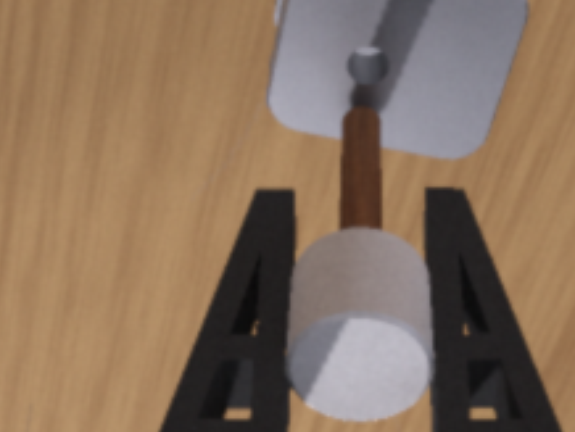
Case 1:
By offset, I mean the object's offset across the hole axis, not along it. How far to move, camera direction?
7.0 mm toward the camera.
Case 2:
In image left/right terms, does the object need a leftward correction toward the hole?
No
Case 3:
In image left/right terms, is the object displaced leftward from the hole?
Yes
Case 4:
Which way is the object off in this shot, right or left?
It's off to the left.
